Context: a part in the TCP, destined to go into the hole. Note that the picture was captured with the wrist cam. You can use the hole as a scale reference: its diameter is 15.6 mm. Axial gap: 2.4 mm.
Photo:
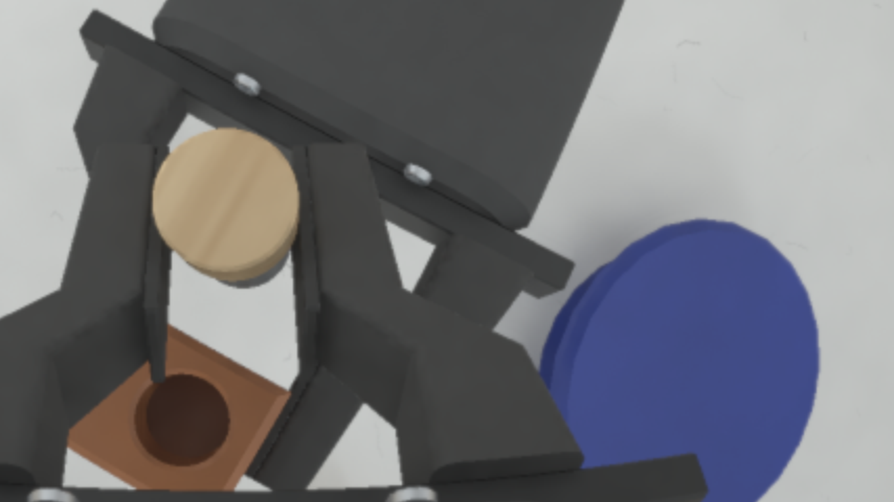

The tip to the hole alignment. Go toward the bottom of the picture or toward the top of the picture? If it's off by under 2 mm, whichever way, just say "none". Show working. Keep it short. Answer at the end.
Tip at (244, 242), hole at (181, 420)
Gap along the axis ≈ 2.4 mm
Pushed straight in, it lands at (244, 244)
Its miss has a component of 176.6 px toward the top of the picture
Scale that way ≈ 6.0 px/mm
Offset = 176.6 / 6.0 = 29.4 mm
Final answer: down

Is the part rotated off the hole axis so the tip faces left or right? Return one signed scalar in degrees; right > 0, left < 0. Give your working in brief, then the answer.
Tip at (244, 242)
30 mm back along its center line: (231, 213)
If it were straight, that would be at (240, 213)
The difference has a component of 9.3 px left
At about 7.53 px/mm, that's 9.3 / 7.53 = 1.2 mm
Its tail end leans asin(1.2 / 30) = 2° that way, so its tip points right
Final answer: 2
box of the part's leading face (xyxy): [206, 205, 282, 280]
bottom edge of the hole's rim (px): (181, 467)
